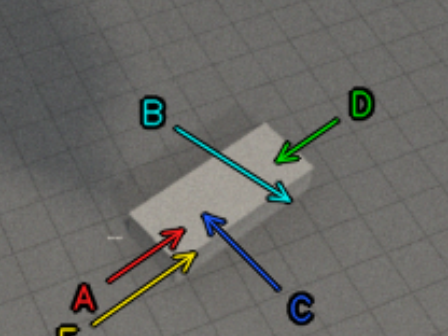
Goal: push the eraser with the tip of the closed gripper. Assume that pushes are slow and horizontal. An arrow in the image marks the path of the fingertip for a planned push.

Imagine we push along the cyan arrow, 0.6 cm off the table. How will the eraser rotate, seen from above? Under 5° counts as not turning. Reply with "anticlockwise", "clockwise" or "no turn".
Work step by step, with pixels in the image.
The push goes from (176, 128) to (288, 200).
In the image, it goes mostly right.
The center of mass is at (221, 200).
The push's line passes above the center of mass.
Pushing right, above the center of mass, turns it clockwise.
Answer: clockwise
